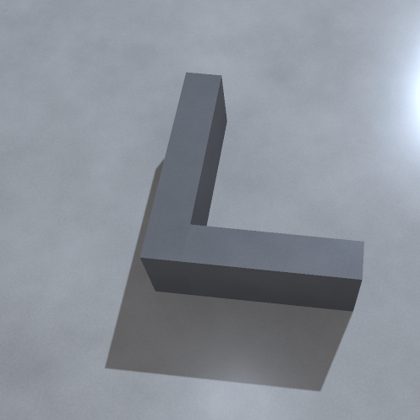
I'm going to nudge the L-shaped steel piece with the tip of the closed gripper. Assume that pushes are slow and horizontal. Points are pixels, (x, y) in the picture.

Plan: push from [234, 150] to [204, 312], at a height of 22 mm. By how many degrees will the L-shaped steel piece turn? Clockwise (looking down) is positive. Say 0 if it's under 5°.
0
